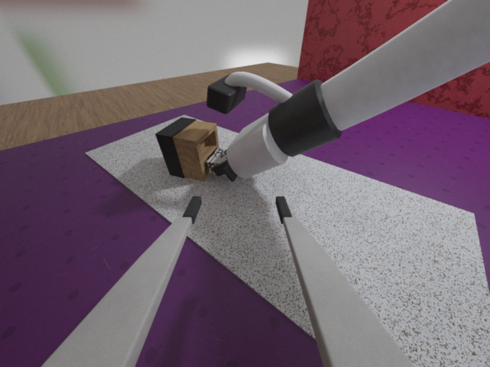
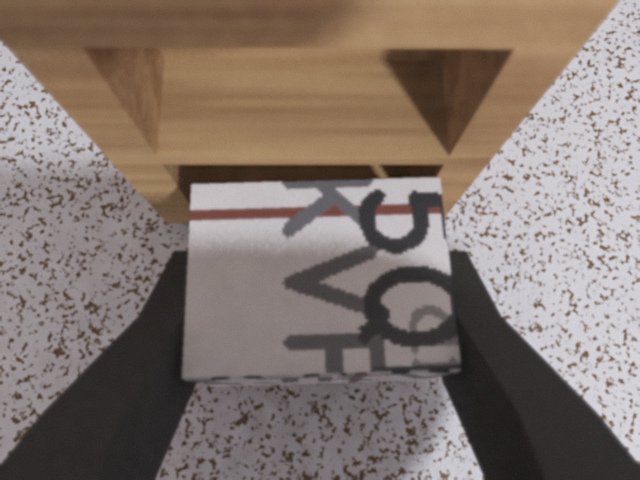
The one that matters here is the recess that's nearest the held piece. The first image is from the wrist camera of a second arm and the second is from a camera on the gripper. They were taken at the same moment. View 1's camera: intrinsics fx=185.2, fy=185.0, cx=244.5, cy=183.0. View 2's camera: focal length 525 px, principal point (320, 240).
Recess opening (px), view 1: (211, 161)
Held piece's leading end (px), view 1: (213, 160)
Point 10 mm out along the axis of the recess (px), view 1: (217, 162)
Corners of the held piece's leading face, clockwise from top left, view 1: (217, 148), (219, 159), (209, 173), (206, 161)
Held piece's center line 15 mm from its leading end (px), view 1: (222, 161)
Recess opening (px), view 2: (305, 193)
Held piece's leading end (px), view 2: (316, 205)
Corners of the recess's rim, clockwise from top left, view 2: (162, 164), (444, 164), (412, 216), (198, 216)
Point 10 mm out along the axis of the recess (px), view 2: (305, 246)
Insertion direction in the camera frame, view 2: [-0.01, -0.97, 0.26]
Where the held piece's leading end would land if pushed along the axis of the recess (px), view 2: (316, 192)
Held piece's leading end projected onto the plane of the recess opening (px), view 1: (212, 160)

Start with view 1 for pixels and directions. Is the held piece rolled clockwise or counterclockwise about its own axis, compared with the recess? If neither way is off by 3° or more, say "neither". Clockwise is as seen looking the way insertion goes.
neither

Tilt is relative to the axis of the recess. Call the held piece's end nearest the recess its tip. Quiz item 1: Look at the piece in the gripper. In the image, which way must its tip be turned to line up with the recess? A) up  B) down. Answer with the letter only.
A

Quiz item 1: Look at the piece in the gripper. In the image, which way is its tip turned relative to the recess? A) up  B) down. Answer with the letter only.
B

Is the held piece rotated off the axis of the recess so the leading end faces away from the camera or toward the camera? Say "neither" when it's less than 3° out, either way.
neither

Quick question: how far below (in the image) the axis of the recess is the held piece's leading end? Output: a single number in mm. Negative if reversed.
-1.9

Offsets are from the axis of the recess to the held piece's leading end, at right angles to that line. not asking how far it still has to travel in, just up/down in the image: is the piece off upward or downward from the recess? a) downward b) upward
b

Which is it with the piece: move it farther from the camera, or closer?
Move it closer to the camera, 1.2 mm.

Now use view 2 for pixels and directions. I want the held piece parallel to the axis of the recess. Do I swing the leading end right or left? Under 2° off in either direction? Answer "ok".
ok

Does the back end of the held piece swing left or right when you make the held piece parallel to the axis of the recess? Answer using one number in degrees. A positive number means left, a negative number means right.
+1

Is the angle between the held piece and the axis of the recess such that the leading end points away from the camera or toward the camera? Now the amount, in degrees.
Away, 3°

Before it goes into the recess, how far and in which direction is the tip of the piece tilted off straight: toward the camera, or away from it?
3° away from the camera
